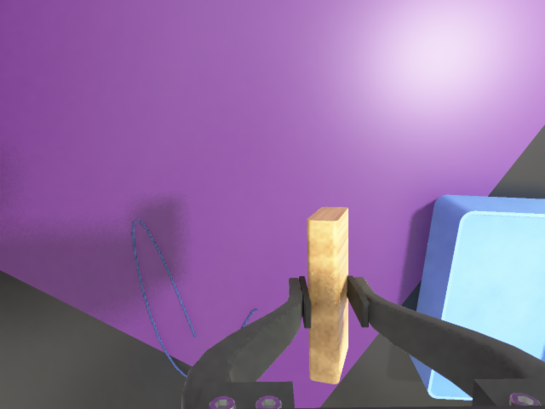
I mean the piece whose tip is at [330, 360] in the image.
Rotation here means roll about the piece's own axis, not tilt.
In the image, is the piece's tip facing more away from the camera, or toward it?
Away
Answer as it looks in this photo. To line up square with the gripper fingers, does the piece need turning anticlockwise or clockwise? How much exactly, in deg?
Anticlockwise, 19°
